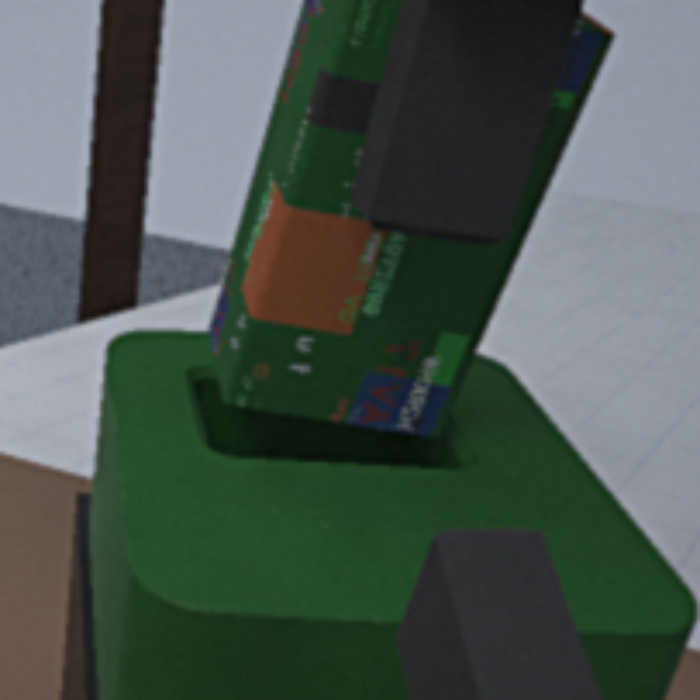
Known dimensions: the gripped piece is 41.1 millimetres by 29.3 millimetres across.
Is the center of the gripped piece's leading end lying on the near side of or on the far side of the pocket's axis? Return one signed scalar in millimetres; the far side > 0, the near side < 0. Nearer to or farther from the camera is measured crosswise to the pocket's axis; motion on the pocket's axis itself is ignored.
6

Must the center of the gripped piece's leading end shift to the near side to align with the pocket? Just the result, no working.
yes

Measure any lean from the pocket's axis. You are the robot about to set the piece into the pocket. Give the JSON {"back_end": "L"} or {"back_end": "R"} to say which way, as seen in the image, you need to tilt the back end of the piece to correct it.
{"back_end": "L"}

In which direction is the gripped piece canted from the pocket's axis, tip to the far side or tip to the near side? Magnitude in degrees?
4° to the far side

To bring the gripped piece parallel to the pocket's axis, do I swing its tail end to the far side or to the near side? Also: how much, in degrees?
4° to the far side

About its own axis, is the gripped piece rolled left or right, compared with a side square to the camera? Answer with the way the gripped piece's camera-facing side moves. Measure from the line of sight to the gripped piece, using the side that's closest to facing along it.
right
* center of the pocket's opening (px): (324, 413)
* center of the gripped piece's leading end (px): (319, 381)
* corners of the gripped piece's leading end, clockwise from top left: (209, 328), (401, 360), (438, 439), (225, 404)
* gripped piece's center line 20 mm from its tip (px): (352, 288)
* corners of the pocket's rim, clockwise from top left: (192, 367), (419, 381), (473, 465), (214, 451)
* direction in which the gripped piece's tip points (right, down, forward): [-0.18, 0.82, 0.54]
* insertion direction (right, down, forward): [-0.07, 0.88, 0.47]
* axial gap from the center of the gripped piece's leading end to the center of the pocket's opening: 4 mm
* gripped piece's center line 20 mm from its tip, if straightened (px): (337, 283)
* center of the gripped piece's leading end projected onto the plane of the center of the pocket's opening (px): (315, 398)
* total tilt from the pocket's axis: 9°
